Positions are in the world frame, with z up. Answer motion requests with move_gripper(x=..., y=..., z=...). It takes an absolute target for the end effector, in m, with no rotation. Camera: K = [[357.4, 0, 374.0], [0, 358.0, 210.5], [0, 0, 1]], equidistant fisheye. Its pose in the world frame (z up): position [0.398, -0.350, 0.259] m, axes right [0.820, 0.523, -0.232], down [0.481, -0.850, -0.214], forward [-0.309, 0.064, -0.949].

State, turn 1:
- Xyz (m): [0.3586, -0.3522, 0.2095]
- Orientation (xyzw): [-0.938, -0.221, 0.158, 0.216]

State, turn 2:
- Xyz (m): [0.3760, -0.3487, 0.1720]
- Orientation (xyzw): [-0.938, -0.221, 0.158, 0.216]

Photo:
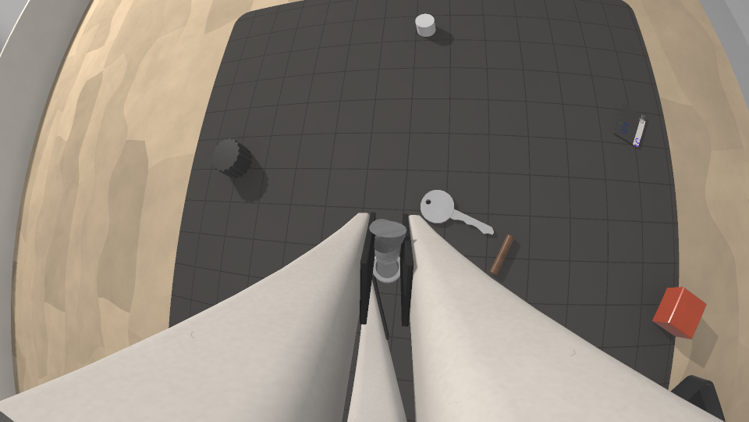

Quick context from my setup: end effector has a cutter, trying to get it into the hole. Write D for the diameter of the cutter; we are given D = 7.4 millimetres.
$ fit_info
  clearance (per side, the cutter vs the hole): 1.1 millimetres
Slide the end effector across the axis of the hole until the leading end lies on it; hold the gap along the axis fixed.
move_gripper(x=0.3770, y=-0.3500, z=0.1720)
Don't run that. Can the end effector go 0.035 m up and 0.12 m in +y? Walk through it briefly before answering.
Now at [0.3760, -0.3487, 0.1720]
Move by [0.0000, 0.1200, 0.0350]
x: 0.3760 + 0.0000 = 0.3760
y: -0.3487 + 0.1200 = -0.2287
z: 0.1720 + 0.0350 = 0.2070
So: move_gripper(x=0.3760, y=-0.2287, z=0.2070)
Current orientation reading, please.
[-0.938, -0.221, 0.158, 0.216]
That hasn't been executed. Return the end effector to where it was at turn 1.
move_gripper(x=0.3586, y=-0.3522, z=0.2095)
